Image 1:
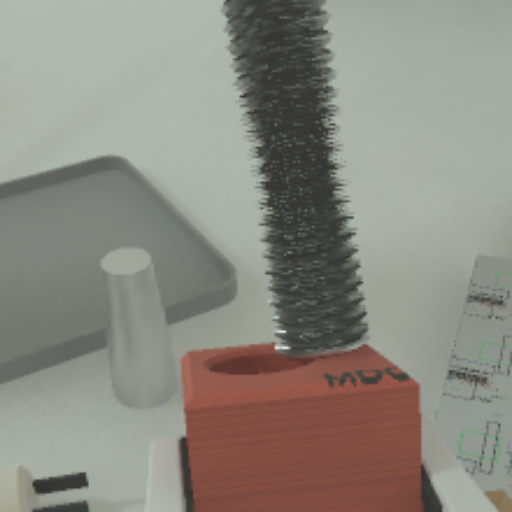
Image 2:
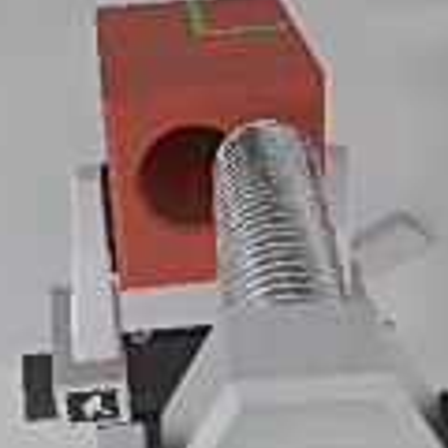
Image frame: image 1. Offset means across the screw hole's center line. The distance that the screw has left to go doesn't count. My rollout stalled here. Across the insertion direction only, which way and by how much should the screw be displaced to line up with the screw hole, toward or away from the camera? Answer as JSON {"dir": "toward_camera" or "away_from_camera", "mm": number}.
{"dir": "toward_camera", "mm": 3.7}

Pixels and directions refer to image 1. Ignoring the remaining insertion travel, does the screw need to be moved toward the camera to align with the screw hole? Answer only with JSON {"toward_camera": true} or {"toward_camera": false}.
{"toward_camera": true}

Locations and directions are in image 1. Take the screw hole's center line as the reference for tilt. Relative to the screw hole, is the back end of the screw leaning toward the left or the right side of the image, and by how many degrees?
Toward the left side, 5 degrees

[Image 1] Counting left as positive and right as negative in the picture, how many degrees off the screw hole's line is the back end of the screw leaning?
5°

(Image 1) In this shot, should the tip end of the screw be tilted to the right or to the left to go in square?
It should be tilted to the left.

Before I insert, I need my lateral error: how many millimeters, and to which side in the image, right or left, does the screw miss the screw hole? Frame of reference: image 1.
13.1 mm, right

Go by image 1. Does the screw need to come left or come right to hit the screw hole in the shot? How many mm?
Left, 13.1 mm

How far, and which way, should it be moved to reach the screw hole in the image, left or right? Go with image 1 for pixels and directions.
13.1 mm left
